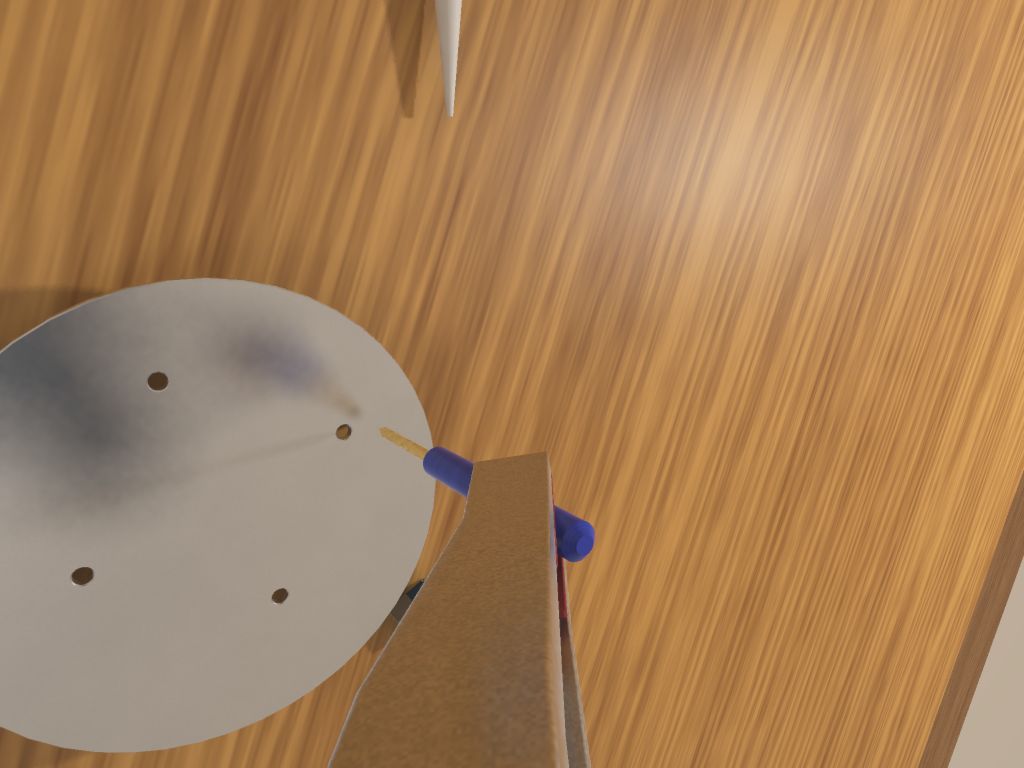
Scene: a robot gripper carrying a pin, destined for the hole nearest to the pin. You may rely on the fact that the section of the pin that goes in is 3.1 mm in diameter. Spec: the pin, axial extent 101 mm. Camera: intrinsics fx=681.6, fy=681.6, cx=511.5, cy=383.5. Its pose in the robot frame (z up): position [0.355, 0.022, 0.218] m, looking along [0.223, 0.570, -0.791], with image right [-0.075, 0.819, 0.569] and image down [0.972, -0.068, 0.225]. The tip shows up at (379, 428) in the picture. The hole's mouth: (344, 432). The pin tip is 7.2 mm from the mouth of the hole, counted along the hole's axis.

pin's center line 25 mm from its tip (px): (413, 448)
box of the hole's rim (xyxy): [336, 425, 351, 440]
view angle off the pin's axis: 25°
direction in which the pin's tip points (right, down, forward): [-0.53, -0.16, 0.83]
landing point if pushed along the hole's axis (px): (369, 422)
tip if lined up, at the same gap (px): (353, 439)
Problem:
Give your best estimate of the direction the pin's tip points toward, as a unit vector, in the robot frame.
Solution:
[0.07, 0.05, -1.00]
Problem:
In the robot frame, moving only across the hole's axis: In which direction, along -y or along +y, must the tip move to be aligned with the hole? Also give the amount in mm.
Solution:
8 mm -y
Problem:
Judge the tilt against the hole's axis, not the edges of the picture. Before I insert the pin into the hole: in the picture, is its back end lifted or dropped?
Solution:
Lifted
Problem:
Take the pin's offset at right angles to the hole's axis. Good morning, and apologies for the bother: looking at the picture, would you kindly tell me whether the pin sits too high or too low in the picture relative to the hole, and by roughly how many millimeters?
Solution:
Too high, by 2 mm
